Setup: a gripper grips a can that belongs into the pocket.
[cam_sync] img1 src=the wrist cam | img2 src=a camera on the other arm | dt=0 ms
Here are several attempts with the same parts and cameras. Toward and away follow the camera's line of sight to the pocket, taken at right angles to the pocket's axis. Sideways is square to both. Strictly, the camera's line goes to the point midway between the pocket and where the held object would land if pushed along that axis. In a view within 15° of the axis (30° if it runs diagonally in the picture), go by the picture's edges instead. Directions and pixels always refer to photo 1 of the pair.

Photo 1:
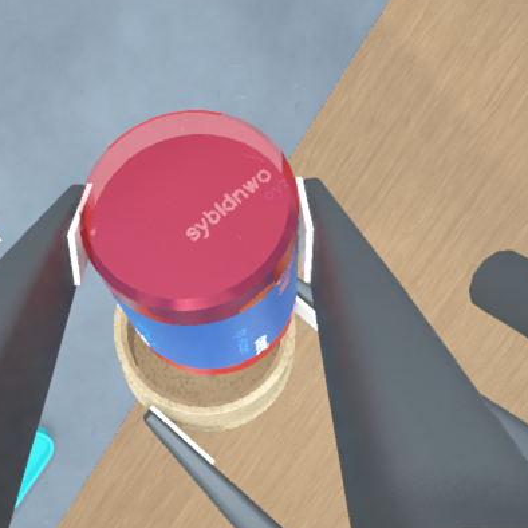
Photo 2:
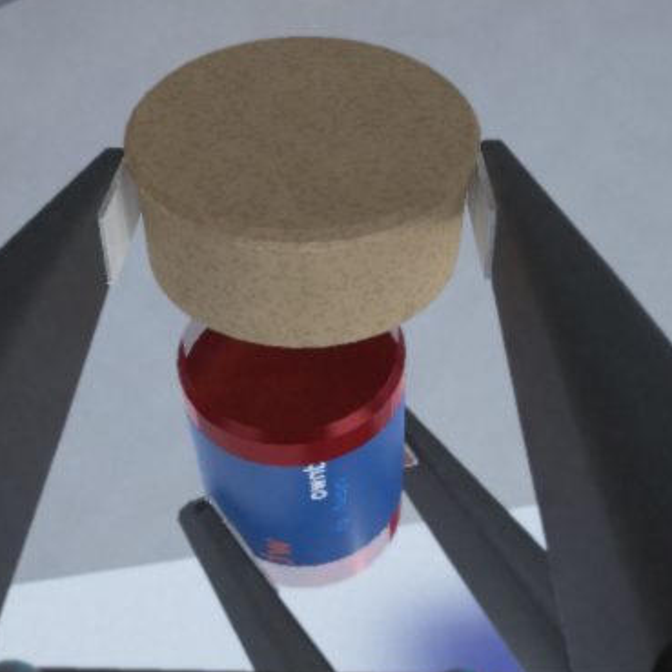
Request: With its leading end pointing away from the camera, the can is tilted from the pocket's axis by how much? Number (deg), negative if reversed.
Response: 0

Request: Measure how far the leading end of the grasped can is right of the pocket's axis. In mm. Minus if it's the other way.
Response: 4.0

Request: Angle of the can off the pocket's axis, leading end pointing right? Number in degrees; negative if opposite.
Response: 4
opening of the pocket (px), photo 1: (203, 323)
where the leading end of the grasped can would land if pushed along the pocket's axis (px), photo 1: (215, 323)

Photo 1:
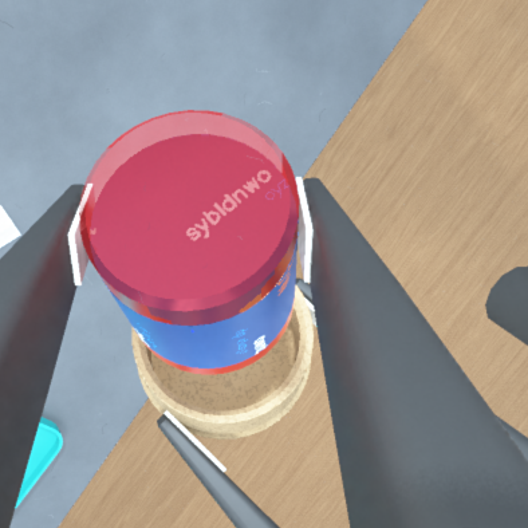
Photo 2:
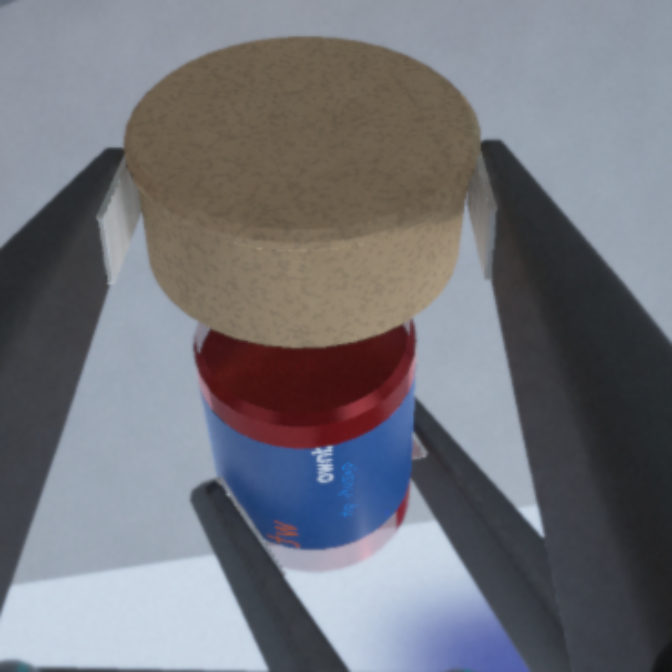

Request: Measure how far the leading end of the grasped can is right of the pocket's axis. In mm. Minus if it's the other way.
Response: -2.5

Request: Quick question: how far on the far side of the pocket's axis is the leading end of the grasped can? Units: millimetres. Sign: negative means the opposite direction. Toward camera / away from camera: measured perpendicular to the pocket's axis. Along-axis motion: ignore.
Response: 2.8

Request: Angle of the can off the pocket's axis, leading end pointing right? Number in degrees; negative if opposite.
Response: 3
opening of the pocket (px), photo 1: (221, 332)
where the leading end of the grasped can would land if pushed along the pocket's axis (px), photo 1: (213, 324)

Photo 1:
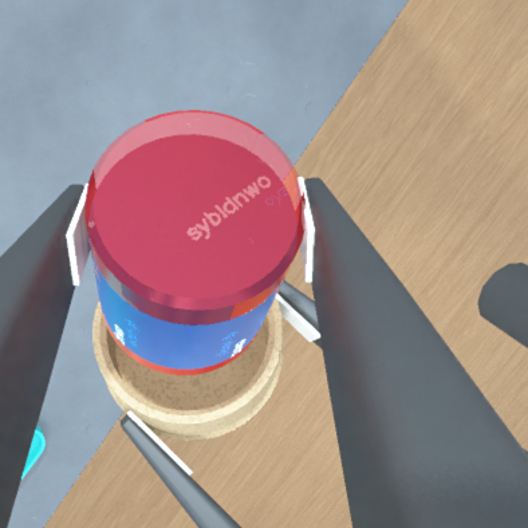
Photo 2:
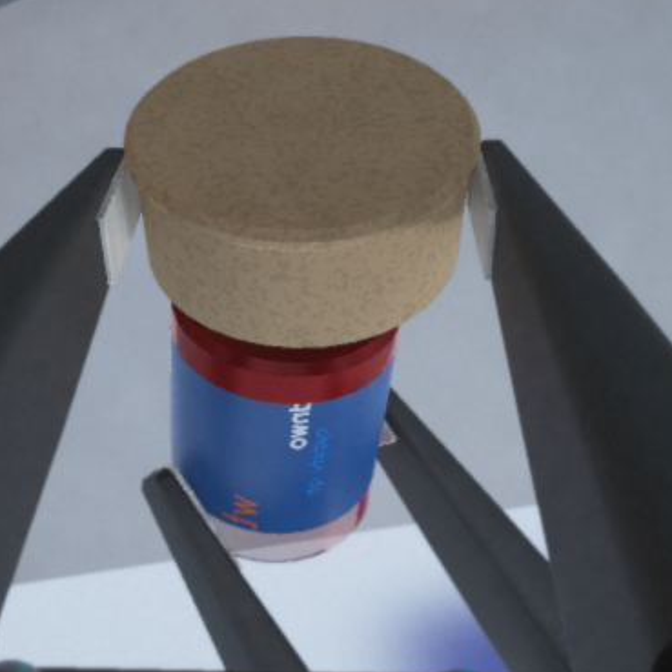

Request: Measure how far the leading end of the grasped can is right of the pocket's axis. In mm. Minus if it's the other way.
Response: 0.9

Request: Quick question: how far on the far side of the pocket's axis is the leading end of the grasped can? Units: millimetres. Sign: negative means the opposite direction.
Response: 4.7

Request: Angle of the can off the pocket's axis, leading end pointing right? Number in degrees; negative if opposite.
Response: -6
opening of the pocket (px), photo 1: (186, 327)
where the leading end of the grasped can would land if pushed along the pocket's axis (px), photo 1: (186, 314)

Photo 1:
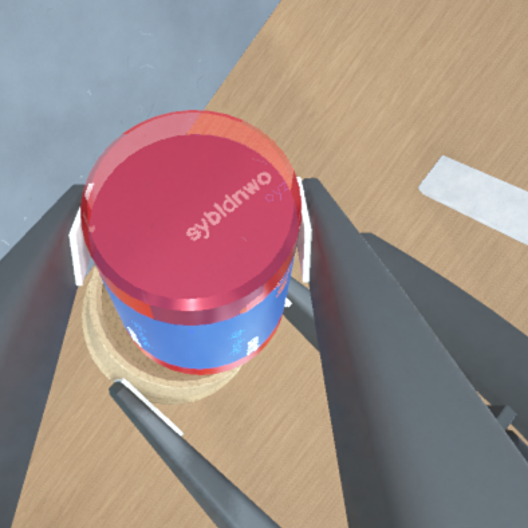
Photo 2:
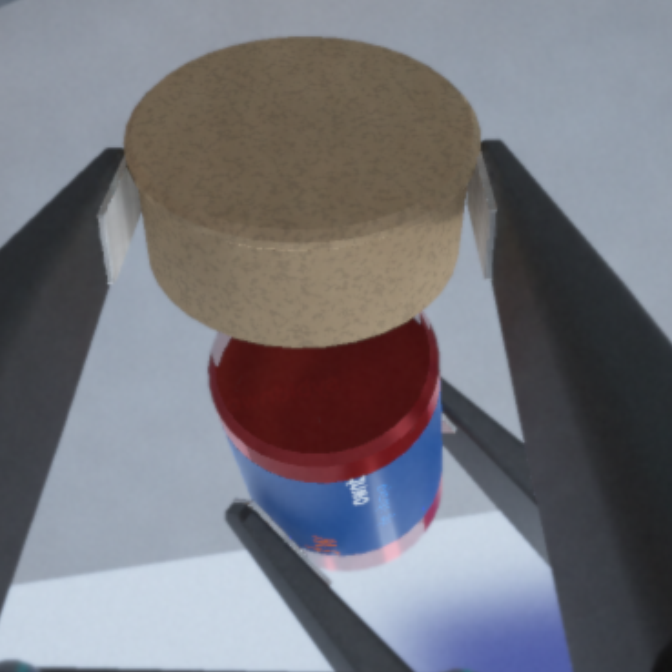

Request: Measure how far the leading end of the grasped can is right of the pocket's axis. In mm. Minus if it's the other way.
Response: 5.7

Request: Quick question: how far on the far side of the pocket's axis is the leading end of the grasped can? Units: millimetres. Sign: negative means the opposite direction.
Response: -5.1

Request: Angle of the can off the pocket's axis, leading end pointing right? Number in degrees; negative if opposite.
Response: 13
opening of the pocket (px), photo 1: (179, 298)
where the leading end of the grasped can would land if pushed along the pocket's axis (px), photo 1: (186, 319)

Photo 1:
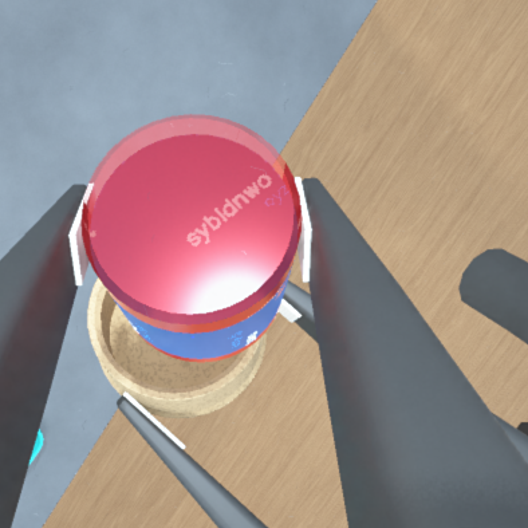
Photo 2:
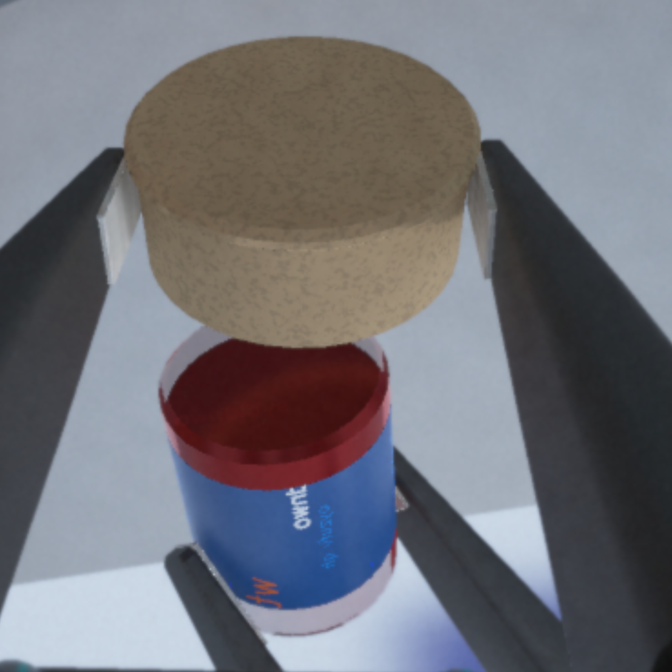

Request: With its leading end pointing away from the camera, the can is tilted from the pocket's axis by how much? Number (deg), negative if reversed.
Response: 6

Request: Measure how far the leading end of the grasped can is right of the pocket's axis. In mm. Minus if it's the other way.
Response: 10.3

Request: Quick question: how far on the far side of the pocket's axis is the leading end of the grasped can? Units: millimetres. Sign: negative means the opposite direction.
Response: -2.3
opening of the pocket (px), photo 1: (175, 312)
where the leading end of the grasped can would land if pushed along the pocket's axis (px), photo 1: (205, 313)
